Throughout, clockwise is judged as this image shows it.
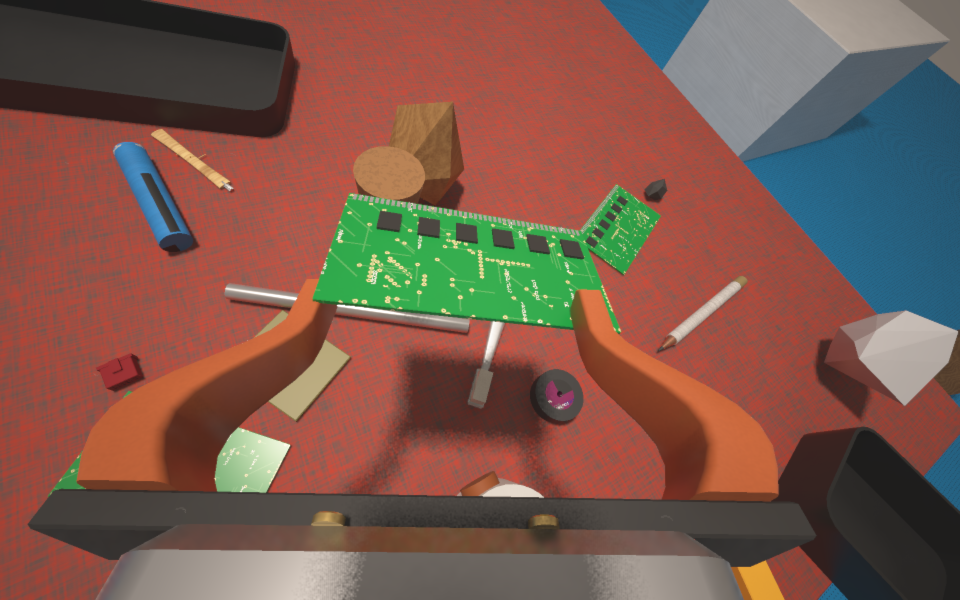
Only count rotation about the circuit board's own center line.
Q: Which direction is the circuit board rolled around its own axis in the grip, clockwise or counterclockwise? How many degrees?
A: Clockwise, 10°
